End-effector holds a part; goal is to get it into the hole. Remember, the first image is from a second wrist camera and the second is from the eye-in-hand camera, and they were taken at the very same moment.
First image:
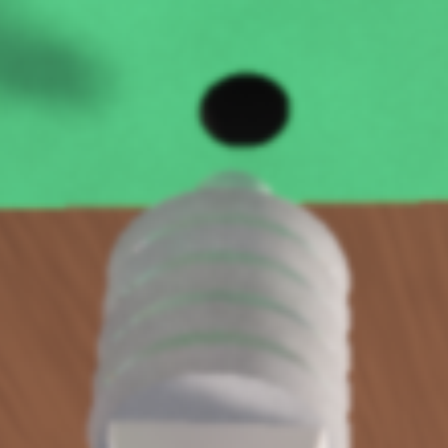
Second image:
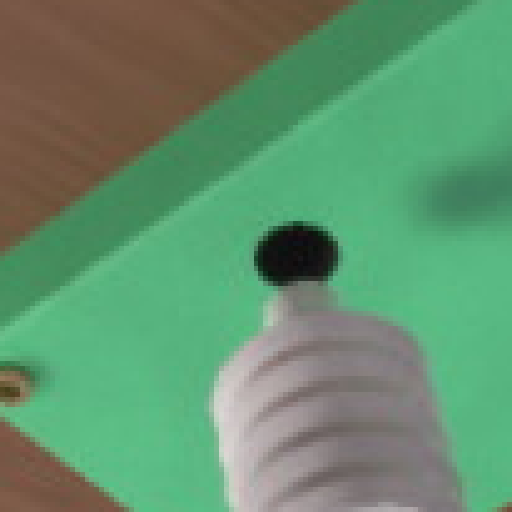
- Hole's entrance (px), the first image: (244,111)
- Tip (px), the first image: (232,203)
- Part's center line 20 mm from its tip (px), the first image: (223,339)
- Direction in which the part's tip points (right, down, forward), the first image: [0.06, -0.78, 0.62]
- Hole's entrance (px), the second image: (297,257)
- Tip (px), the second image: (304,311)
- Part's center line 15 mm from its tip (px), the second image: (327,415)
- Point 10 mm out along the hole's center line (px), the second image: (304,320)
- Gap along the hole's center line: 11 mm
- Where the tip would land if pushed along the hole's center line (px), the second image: (295,238)
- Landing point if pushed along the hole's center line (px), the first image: (230,129)

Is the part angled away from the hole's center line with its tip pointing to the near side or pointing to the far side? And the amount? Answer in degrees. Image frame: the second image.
1° to the near side

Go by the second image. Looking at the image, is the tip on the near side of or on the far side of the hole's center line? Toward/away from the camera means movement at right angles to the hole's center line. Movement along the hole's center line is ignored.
Near side

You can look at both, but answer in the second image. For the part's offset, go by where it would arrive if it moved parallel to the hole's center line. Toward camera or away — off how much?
3 mm toward the camera.

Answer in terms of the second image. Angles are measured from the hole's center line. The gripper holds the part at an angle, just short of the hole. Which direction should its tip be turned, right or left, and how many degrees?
Right, 4 degrees

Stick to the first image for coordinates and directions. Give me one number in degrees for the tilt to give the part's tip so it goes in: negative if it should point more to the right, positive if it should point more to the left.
+3°

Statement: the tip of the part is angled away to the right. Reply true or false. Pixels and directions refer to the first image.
true
